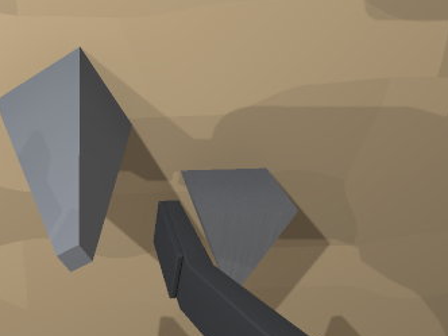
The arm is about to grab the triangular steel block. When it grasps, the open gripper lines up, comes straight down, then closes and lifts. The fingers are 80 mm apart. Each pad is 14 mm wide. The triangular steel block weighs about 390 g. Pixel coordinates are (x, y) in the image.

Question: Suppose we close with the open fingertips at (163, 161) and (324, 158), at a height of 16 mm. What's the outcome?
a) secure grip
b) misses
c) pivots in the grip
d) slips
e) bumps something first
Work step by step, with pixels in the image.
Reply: Way in: clear.
Between the pads: nothing. They close 8 mm to the side of it.
Answer: b
